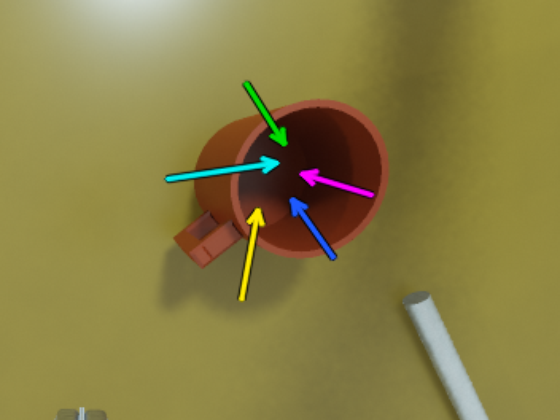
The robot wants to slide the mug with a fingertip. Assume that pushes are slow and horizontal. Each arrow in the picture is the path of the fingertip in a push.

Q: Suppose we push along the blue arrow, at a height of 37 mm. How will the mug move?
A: It slides, and turns counterclockwise by about 10° (seen from above).
